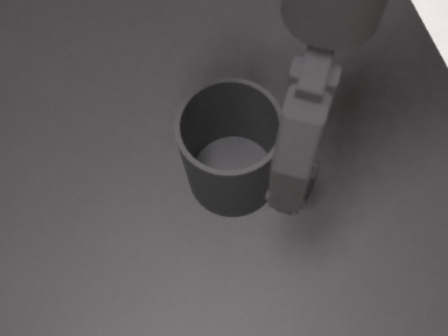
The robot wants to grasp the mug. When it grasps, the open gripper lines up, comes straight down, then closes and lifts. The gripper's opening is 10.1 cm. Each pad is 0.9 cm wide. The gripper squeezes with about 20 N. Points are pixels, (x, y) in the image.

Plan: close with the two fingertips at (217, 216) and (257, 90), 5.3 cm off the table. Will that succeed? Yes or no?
Yes
